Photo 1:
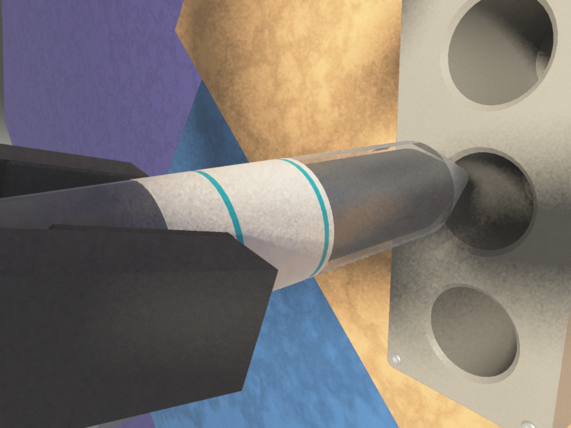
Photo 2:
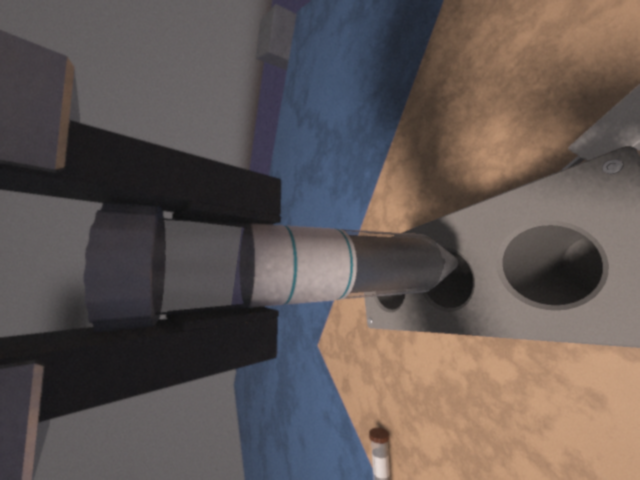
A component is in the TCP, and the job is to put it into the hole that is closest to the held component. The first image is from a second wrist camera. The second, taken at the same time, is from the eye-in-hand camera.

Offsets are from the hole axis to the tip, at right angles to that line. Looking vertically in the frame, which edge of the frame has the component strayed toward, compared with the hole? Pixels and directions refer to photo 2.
The top edge
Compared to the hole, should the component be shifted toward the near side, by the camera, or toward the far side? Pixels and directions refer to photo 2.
Toward the far side, 5.7 mm.
